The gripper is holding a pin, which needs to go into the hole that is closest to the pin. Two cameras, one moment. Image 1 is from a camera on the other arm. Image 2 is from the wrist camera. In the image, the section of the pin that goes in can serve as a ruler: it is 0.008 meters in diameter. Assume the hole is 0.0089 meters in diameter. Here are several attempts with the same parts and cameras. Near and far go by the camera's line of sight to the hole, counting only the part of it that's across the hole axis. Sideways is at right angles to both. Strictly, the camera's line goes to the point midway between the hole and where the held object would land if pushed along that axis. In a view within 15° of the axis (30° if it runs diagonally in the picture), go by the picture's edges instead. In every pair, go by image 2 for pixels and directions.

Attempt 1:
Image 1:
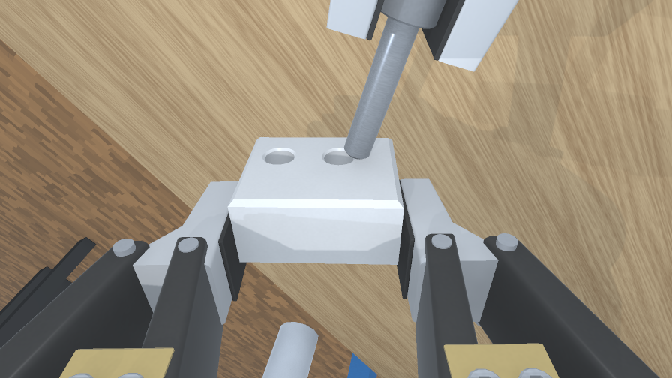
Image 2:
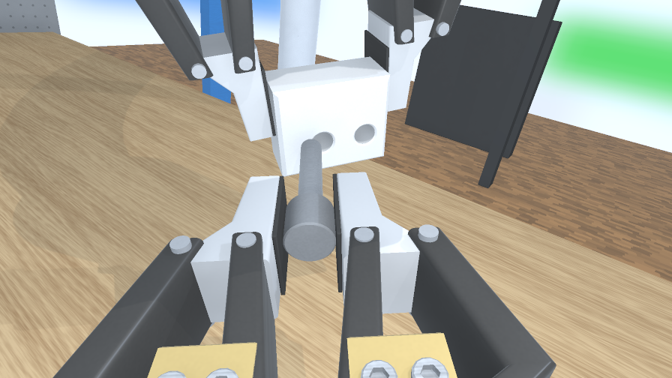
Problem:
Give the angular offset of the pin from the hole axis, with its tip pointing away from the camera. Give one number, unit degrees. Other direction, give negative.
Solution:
10
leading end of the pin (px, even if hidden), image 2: (311,146)
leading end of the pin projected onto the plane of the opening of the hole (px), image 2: (310,145)
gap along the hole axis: 1.0 mm

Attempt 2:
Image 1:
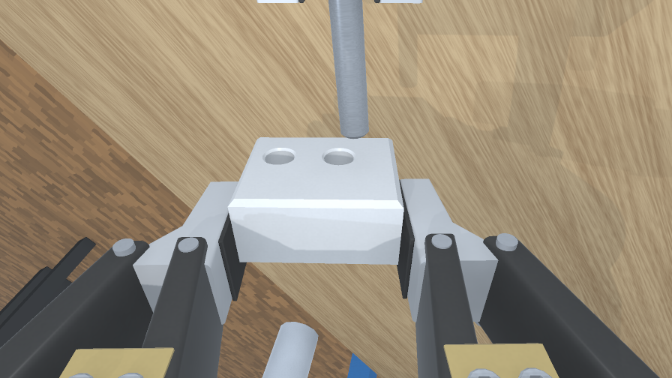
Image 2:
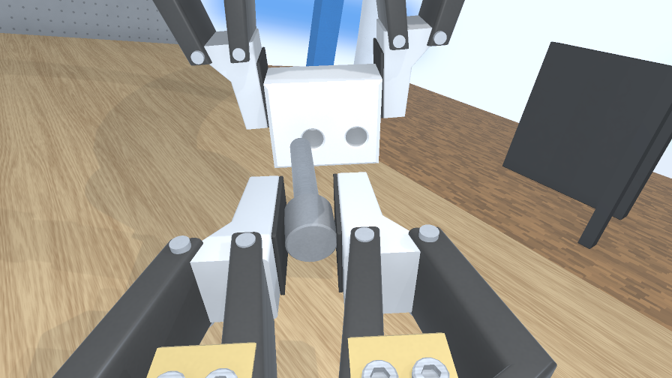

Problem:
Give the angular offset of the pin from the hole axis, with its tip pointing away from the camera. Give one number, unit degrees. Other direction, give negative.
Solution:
-2
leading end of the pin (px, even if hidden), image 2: (300,145)
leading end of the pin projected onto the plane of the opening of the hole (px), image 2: (300,135)
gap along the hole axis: 8.4 mm

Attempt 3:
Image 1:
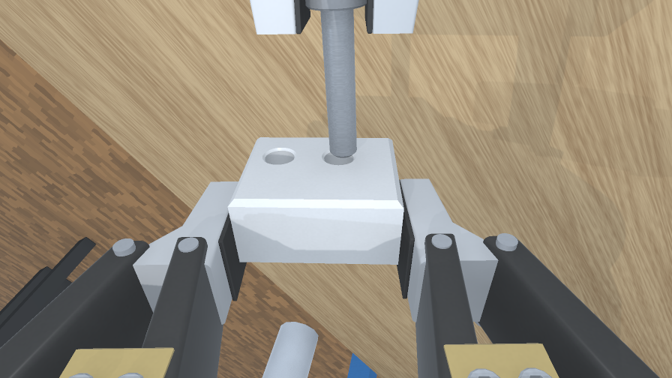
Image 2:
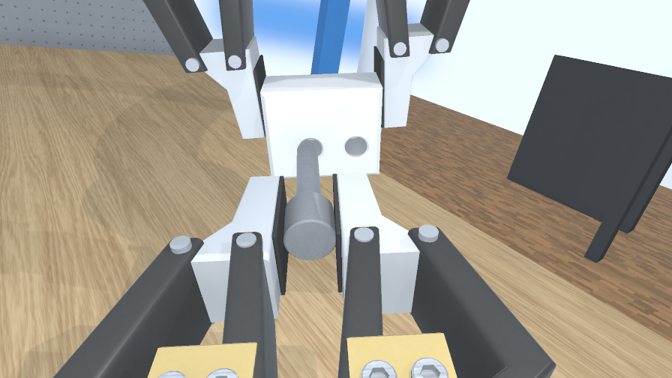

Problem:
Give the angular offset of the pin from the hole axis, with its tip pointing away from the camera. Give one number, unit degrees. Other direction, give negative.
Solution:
0
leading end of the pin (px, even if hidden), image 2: (307,150)
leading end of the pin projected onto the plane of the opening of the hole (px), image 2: (307,148)
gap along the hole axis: 1.6 mm
